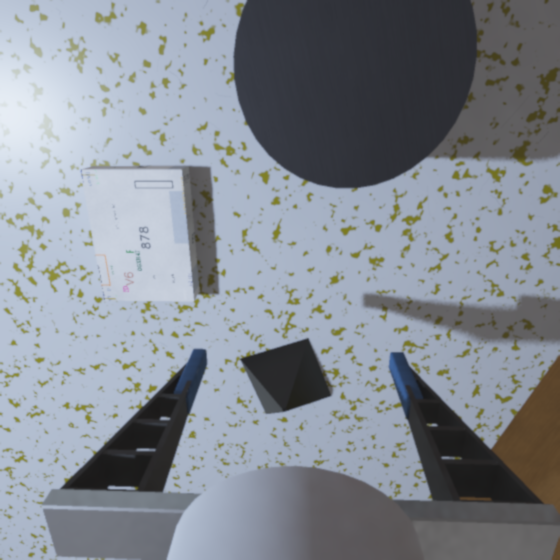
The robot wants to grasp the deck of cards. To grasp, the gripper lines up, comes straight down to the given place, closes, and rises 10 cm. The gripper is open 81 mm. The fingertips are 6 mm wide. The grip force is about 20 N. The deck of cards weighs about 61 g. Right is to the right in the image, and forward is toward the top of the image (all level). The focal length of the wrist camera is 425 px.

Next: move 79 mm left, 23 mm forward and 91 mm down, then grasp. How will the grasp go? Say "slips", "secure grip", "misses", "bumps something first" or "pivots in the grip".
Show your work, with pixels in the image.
Open fingertips: [110, 244] and [237, 245]
Their height above the table: 3 mm
Way in: a finger hits the deck of cards at [100, 257].
Answer: bumps something first

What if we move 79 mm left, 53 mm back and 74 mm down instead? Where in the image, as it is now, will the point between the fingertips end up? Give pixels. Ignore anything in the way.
[177, 362]

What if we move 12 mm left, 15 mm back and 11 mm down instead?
[273, 372]

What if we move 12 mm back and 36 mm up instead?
[296, 435]

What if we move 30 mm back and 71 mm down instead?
[297, 337]
